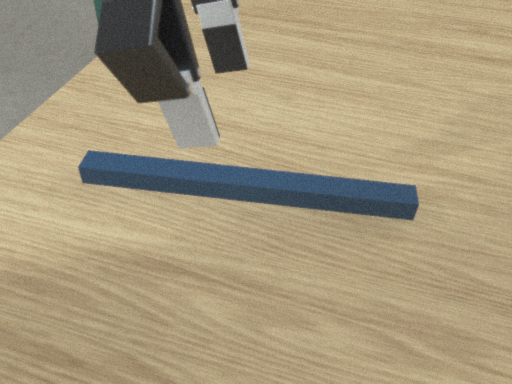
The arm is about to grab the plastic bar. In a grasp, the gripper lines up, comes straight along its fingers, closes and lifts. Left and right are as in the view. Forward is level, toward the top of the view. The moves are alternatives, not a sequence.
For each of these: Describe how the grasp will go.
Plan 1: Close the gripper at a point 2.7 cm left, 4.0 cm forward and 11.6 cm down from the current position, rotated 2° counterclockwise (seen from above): A finger hits the table on the way in.
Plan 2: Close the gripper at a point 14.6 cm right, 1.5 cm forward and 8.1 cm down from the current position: The fingers miss it, and close on air.
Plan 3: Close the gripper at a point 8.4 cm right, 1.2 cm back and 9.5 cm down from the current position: A finger hits the plastic bar on the way in.
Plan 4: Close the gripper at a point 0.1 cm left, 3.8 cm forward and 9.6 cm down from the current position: It's held firmly, and lifts cleanly.
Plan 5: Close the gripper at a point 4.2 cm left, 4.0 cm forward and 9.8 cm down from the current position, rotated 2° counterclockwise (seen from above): It's held firmly, and lifts cleanly.
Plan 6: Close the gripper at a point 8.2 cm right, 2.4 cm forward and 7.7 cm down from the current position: The fingers miss it, and close on air.
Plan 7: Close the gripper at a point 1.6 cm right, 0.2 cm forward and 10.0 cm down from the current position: A finger hits the plastic bar on the way in.
